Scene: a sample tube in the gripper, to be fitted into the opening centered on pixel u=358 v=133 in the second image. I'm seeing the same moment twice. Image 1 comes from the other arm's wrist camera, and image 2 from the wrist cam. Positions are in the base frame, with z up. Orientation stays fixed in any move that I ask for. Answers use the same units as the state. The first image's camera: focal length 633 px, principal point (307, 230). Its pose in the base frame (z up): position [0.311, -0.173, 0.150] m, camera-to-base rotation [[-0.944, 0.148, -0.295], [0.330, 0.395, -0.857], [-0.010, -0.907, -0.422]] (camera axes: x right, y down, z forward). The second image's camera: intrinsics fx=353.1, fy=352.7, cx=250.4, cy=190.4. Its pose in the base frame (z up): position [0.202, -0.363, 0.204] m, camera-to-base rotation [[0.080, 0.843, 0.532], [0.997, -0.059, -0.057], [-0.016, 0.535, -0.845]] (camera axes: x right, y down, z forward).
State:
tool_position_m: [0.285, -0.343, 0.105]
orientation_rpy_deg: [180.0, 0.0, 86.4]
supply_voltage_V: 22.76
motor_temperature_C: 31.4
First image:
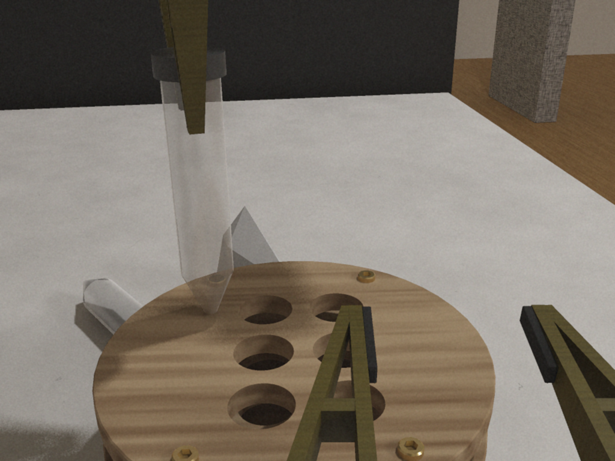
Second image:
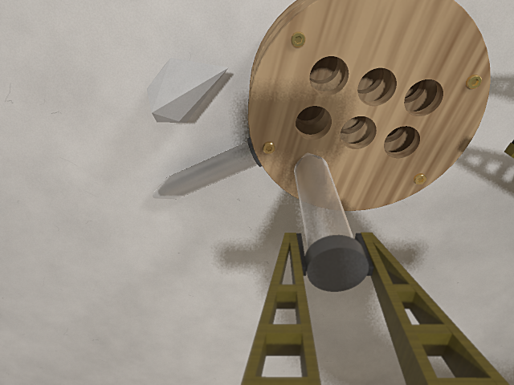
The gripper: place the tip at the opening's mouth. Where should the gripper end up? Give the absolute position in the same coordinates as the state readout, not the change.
[0.275, -0.318, 0.104]
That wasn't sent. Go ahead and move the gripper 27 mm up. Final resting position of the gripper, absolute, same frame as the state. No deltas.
[0.285, -0.343, 0.132]
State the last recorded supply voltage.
22.76 V
